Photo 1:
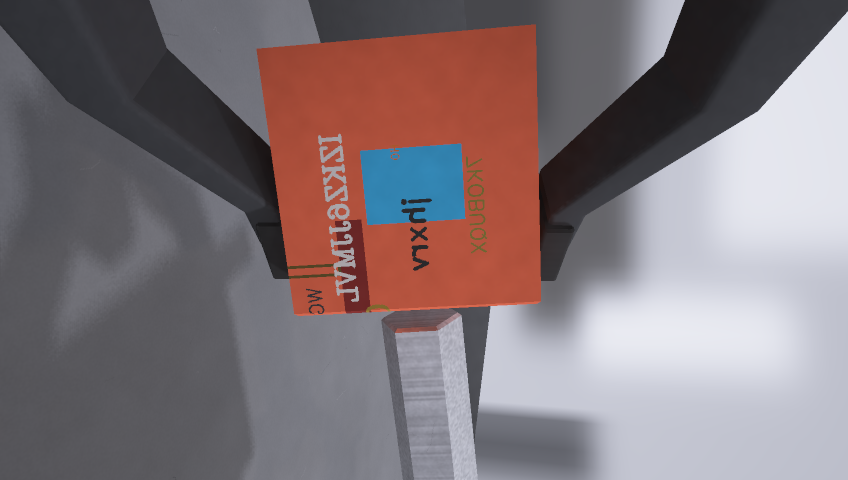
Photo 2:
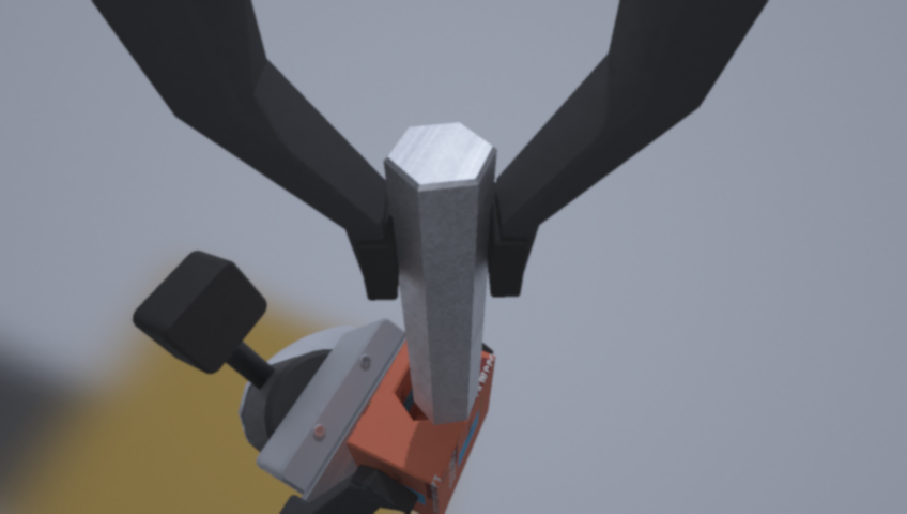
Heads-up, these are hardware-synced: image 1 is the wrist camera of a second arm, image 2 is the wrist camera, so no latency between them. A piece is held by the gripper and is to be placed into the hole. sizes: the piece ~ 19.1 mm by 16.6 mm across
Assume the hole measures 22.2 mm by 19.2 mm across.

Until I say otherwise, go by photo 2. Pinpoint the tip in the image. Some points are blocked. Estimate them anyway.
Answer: (446, 396)
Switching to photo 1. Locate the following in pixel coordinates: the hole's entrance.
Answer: (433, 284)
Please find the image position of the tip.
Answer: (420, 314)
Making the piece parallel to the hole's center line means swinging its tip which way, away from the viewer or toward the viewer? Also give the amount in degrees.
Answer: toward, 1°
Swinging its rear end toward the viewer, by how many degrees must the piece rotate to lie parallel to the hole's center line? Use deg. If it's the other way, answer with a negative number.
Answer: -1
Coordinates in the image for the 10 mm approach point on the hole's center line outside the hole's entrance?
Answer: (436, 327)
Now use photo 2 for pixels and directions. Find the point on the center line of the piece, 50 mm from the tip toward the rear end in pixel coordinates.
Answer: (444, 295)
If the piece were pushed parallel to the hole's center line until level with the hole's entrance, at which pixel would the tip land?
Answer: (446, 410)
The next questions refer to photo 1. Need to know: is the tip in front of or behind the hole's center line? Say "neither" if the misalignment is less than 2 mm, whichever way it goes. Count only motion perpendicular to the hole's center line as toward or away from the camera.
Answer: behind
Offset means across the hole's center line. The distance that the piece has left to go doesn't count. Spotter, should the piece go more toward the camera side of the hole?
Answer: Yes
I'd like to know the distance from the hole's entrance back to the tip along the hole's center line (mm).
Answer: 10.1 mm
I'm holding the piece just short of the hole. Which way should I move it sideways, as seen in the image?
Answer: Right.
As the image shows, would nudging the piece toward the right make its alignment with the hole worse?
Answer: No
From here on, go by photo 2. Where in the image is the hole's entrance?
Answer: (429, 389)
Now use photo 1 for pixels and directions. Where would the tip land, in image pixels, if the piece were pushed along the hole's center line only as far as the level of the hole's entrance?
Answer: (417, 273)
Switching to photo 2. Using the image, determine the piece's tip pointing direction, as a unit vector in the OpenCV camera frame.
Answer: [0.00, 0.66, 0.76]
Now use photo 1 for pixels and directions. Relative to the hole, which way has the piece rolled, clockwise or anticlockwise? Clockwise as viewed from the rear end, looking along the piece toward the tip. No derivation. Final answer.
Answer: anticlockwise
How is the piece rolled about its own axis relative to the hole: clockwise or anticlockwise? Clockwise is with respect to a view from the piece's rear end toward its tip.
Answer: anticlockwise
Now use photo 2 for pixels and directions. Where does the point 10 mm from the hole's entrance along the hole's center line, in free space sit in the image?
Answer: (427, 375)
